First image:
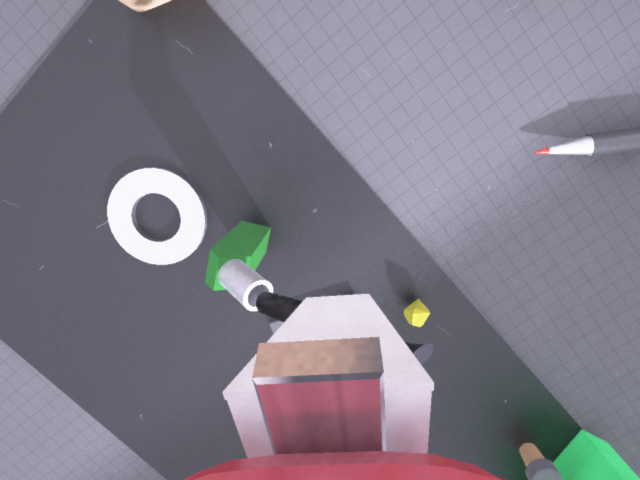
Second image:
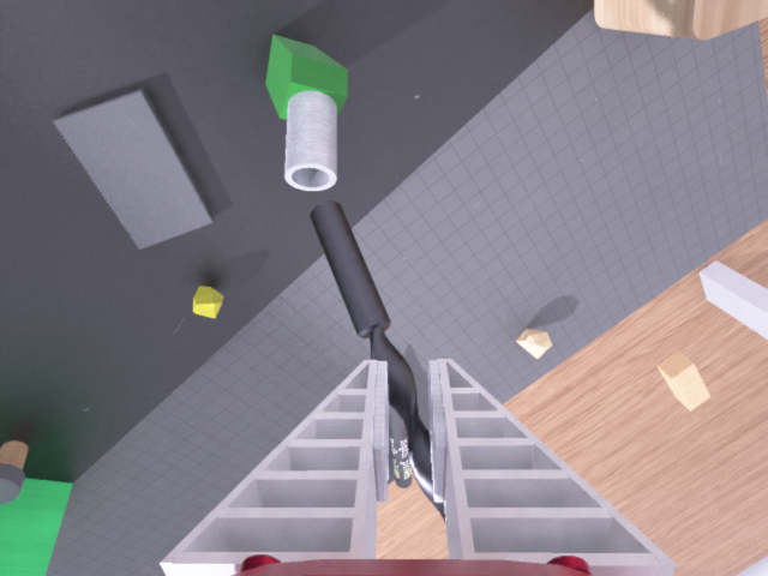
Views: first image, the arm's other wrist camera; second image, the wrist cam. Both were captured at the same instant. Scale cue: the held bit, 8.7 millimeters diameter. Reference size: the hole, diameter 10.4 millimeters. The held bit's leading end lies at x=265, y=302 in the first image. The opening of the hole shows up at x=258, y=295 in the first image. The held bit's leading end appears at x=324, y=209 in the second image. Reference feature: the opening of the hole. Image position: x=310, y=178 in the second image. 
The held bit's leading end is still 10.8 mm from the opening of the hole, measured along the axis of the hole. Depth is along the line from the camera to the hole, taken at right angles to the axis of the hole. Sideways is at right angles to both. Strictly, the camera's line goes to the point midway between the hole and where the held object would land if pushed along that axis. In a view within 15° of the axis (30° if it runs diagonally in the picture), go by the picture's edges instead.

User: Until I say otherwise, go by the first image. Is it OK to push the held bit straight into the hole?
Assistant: Not yet. Tilt the held bit's rear end 9° toward the bottom of the picture and 19° further from the camera, pivoting on its leading end. Move the held bit 5.0 mm further from the camera. Then push it straight in.
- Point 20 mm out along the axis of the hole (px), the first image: x=285, y=319
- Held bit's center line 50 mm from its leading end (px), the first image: x=342, y=328
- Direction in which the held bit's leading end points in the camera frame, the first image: [-0.54, -0.01, 0.84]
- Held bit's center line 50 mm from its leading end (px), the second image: x=399, y=389
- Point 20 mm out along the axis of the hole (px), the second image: x=309, y=246
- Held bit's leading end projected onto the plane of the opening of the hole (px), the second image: x=325, y=172
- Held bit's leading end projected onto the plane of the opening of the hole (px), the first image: x=251, y=290
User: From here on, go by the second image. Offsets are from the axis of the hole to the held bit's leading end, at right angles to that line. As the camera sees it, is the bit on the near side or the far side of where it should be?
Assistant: the near side
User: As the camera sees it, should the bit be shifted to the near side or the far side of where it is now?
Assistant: the far side
